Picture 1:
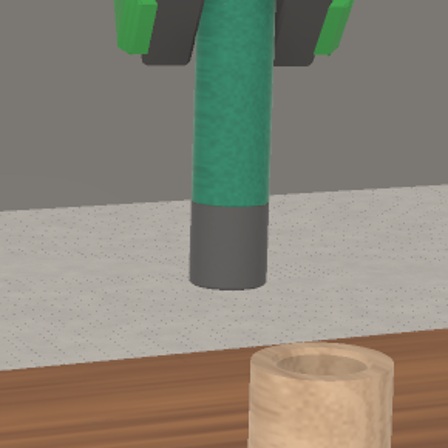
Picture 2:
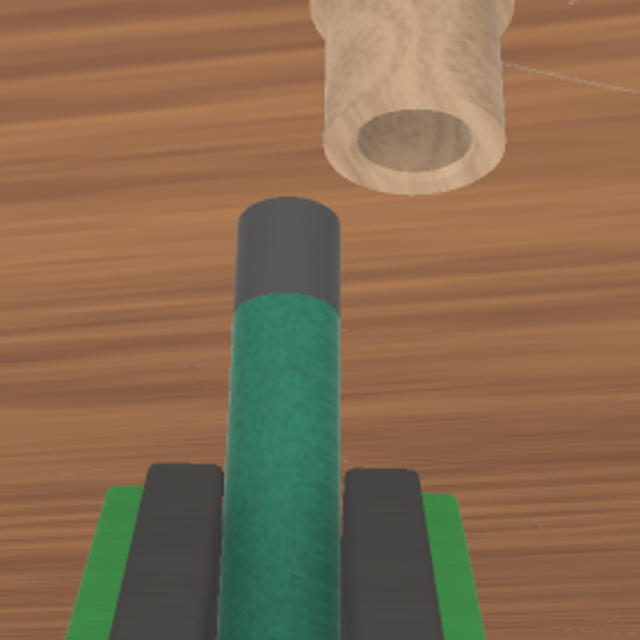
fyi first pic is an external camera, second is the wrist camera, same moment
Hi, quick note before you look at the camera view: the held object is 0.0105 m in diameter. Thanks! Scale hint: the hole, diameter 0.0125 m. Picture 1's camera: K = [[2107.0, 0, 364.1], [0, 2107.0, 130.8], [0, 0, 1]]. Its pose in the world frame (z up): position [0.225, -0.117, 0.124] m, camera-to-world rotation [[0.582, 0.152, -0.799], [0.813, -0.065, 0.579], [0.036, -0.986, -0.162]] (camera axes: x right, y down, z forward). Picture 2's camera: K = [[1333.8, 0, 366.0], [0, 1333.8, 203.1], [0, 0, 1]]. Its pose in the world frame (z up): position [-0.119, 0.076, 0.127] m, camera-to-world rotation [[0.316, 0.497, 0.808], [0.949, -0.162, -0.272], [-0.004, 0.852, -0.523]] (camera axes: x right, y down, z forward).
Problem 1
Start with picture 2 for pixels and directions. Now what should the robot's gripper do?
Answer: Tilt the held object's back end 3 deg away from the camera, pivoting on its tip. Shift the held object 13.1 mm right and 1.9 mm away from the camera. Then slide it straight in.
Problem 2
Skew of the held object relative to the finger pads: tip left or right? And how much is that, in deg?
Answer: 1 deg left
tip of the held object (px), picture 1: (227, 283)
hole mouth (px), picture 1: (322, 361)
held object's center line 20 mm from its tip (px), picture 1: (232, 136)
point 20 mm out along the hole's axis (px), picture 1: (327, 217)
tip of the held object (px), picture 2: (289, 222)
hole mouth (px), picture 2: (414, 146)
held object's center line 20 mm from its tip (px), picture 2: (284, 400)
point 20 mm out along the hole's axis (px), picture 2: (417, 312)
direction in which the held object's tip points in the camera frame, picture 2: [-0.01, -0.83, 0.56]
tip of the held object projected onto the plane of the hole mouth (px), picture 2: (292, 135)
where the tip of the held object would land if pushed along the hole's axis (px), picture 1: (225, 361)
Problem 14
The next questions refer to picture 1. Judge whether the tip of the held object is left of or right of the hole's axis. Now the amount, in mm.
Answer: 13.2 mm left
